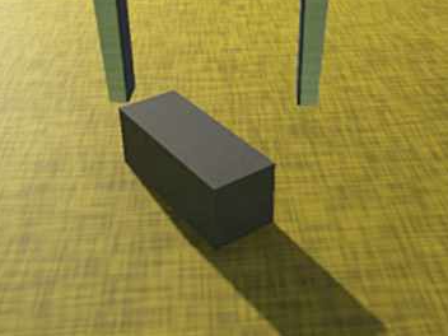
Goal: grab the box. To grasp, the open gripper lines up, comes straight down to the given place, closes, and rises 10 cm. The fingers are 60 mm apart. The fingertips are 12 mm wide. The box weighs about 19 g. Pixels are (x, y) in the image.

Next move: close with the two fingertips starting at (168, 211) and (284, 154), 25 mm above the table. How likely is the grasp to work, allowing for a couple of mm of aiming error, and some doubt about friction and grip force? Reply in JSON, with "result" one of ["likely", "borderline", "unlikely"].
{"result": "likely"}
